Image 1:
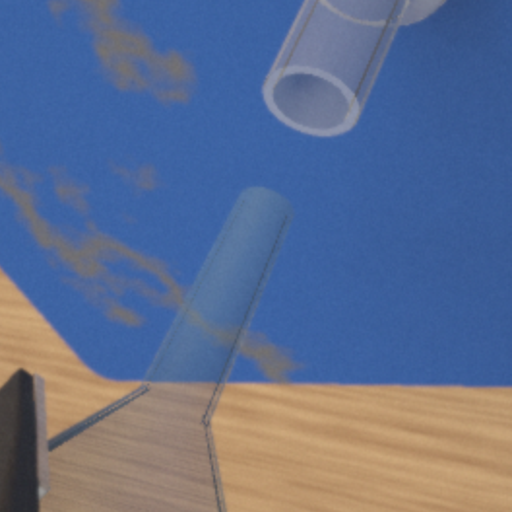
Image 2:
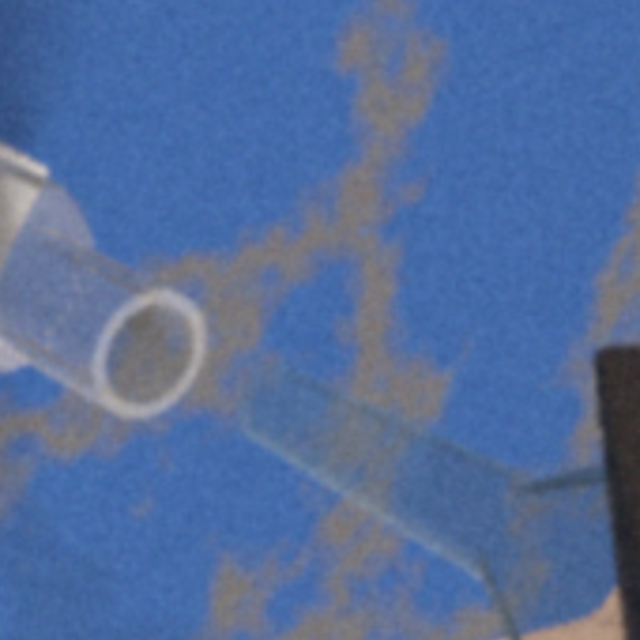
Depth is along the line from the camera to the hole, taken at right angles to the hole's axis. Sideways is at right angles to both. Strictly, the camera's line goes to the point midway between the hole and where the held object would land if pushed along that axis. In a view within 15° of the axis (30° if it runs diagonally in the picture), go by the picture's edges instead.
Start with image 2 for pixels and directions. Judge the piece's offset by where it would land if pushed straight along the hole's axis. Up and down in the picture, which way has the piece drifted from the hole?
Up
